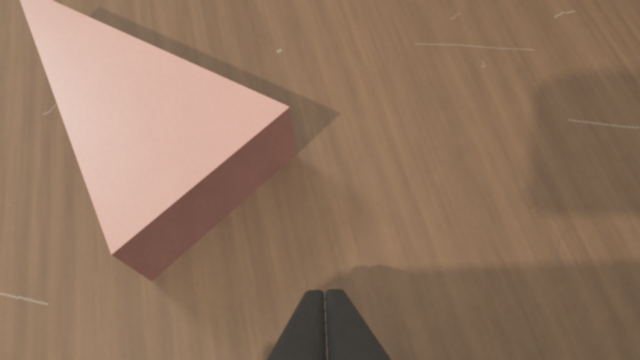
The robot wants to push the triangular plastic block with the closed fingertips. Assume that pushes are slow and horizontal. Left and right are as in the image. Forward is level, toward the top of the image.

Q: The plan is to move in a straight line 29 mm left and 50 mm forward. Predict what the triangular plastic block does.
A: It slides, and turns counterclockwise by about 10° (seen from above).

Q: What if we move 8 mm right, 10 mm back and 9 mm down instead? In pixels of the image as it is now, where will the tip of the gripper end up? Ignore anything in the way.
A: [357, 343]

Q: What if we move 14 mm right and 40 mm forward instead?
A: [374, 153]

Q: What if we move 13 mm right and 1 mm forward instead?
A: [378, 292]
